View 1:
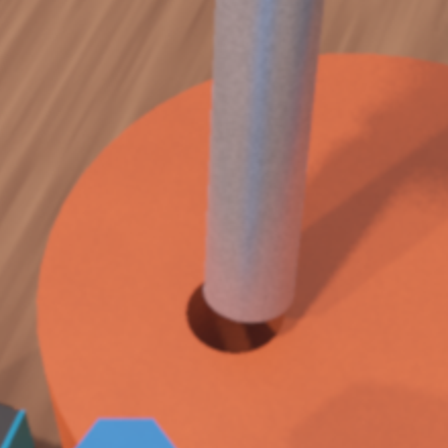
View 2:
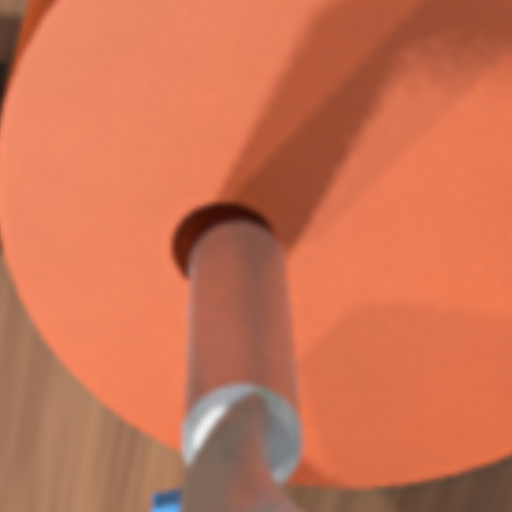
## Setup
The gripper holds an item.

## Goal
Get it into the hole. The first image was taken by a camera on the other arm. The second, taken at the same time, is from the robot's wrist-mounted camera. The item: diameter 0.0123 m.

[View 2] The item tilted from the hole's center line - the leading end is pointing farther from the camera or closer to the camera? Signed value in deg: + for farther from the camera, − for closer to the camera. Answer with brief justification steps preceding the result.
If it were straight, the item would be seen about 33° from end-on
It's seen about 19° from end-on
Its tail end leans 33 - 19 = 14° closer to the camera, so its leading end points farther from the camera
=> +14
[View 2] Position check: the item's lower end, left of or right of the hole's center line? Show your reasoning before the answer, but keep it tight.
Leading end at (238, 265), hole at (224, 247)
Gap along the axis ≈ 4.1 mm
Pushed straight in, it lands at (238, 248)
Its miss has a component of 14.5 px right
Scale that way ≈ 7.76 px/mm
Offset = 14.5 / 7.76 = 1.9 mm
=> right
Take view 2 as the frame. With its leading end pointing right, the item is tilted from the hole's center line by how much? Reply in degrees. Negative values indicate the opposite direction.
0
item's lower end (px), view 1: (248, 298)
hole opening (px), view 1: (234, 312)
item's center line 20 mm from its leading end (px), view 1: (256, 180)
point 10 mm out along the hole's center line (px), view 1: (235, 270)
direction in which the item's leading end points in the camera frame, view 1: [0.01, 0.75, 0.66]
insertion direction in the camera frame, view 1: [0.07, 0.58, 0.81]
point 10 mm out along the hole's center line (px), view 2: (223, 290)
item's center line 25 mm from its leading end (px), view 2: (240, 335)
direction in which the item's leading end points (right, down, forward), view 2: [-0.01, -0.36, 0.93]
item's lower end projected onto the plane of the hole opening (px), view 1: (247, 314)
